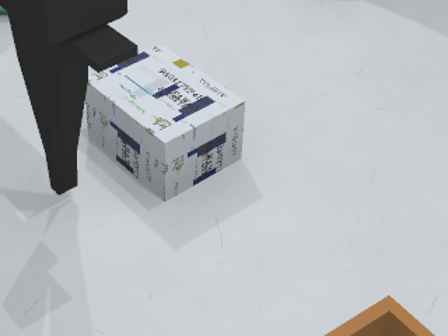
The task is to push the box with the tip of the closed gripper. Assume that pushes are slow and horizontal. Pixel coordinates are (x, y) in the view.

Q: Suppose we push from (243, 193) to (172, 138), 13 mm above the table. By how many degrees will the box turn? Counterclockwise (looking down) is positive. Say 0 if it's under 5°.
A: 0
